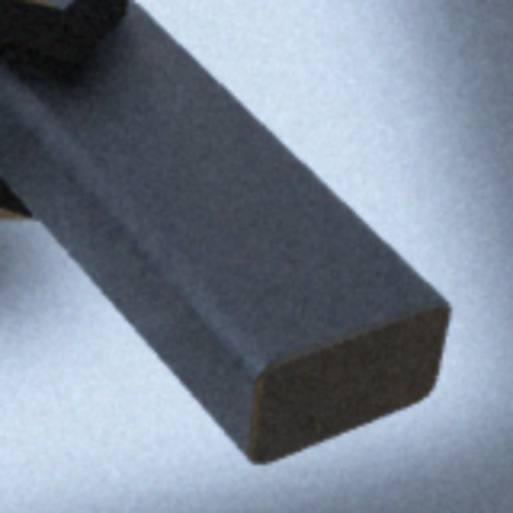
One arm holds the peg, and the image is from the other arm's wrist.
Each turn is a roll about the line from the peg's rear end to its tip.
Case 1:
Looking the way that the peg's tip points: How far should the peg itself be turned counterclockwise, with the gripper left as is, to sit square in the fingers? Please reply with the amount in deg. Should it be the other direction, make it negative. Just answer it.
7
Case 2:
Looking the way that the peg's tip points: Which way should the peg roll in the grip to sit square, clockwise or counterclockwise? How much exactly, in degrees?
7 degrees counterclockwise
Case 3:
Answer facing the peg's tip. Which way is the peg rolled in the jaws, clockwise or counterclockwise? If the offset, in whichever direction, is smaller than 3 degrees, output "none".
Counterclockwise
